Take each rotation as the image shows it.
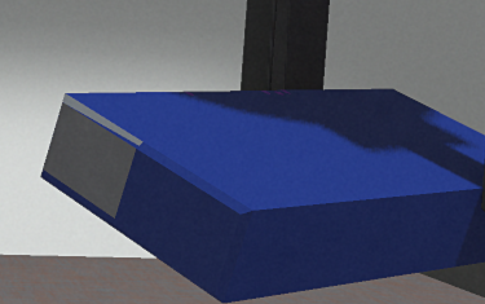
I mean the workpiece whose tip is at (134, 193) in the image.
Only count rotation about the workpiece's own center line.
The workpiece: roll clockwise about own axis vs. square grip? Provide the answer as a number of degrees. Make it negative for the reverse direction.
16
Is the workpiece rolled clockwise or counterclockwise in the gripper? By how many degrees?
16 degrees clockwise
